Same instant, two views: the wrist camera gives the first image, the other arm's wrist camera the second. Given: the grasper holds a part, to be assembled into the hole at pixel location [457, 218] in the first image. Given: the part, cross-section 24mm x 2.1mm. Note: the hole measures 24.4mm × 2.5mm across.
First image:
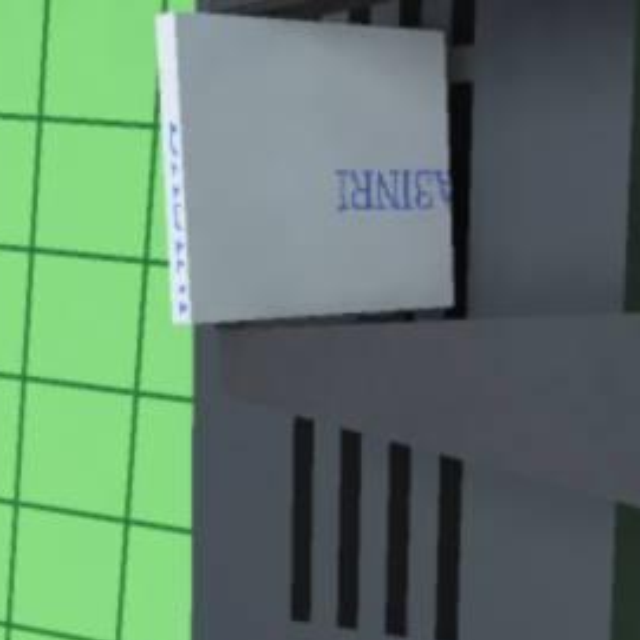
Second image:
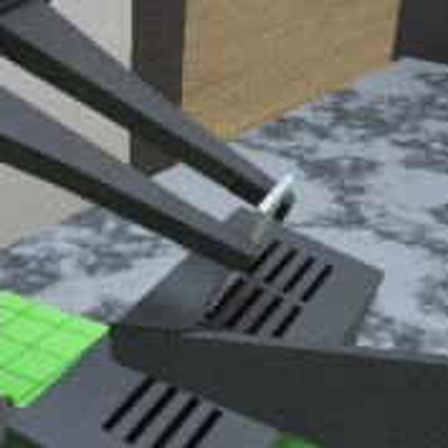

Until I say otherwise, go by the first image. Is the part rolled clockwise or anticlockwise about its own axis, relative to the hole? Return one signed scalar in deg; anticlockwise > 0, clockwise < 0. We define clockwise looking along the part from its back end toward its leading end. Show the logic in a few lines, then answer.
Across its leading end, its midline runs from (436, 33) to (446, 306)
Matched to the hole, that would run from (442, 32) to (440, 306)
So it's rolled about 3° anticlockwise
Final answer: 3
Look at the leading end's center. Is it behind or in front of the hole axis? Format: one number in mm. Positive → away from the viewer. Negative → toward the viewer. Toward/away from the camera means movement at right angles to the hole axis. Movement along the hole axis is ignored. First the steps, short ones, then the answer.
The first image: leading end at (441, 171), hole at (457, 218)
The second image: leading end at (221, 289), hole at (226, 298)
Let g be the gap along the axis, d the offset away from the first image's camera, and s the offset downward in the first image
s ≈ -4.1 mm
In the first image it looks 1.7 mm out along the axis: 0.53 g + 0.85 d + 0.02 s = 1.7
In the second image it looks 1.6 mm out along the axis: 0.84 g - 0.15 d + 0.52 s = 1.6
Solving: g = 4.3 mm, d = -0.6 mm
Final answer: -0.6
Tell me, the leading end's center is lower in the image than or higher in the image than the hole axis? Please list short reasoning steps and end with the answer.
Leading end at (441, 171), hole at (457, 218)
Gap along the axis ≈ 4.3 mm
Pushed straight in, it lands at (466, 173)
Its miss has a component of 45.8 px toward the top of the picture
Scale that way ≈ 11.15 px/mm
Offset = 45.8 / 11.15 = 4.1 mm
Final answer: higher
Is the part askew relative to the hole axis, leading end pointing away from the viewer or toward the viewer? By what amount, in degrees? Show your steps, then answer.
Leading end at (441, 171)
30 mm back along its center line: (190, 170)
If it were straight, that would be at (232, 156)
The difference has a component of 44.1 px away from the viewer
At about 9.96 px/mm, that's 44.1 / 9.96 = 4.4 mm
Its back end leans asin(4.4 / 30) = 8° that way, so its leading end points toward the viewer
Final answer: toward, 8 deg
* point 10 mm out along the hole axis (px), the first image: (397, 216)
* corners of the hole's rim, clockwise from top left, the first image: (449, 82), (473, 81), (465, 352), (442, 351)
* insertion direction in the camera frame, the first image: [0.63, -0.12, 0.77]
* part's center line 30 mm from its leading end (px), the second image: (273, 198)
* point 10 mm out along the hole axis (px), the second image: (236, 267)
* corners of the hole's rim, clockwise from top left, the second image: (239, 277), (247, 281), (211, 320), (203, 315)
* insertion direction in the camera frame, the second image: [-0.21, 0.79, 0.58]
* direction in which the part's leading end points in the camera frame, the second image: [-0.35, 0.73, 0.59]
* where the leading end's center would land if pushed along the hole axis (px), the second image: (217, 303)
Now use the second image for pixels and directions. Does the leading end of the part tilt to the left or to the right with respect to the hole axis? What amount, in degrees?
left, 9 deg
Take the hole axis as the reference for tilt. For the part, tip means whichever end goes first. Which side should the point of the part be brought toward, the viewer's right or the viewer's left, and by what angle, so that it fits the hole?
The viewer's right, 9°
